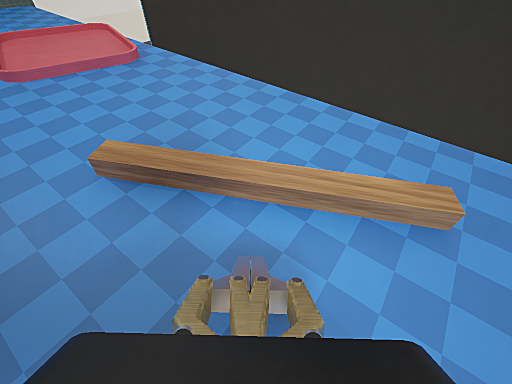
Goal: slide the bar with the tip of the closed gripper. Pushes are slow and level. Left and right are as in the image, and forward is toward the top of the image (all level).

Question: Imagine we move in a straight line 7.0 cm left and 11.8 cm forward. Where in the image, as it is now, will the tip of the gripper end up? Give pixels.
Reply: [175, 142]

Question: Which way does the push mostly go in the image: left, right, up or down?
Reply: up

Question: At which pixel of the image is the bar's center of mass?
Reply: [263, 181]

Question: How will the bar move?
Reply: It slides, and turns clockwise by about 20° (seen from above).

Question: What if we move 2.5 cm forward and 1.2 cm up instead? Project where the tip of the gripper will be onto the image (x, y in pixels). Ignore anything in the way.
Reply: [251, 217]

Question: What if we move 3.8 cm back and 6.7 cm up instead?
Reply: [252, 280]
